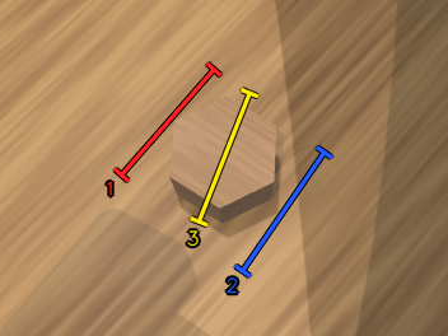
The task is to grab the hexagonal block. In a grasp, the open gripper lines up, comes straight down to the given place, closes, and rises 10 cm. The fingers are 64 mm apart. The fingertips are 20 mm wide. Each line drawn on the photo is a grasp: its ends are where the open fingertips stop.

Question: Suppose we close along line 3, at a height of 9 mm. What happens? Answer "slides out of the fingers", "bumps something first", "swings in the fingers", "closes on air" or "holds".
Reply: holds
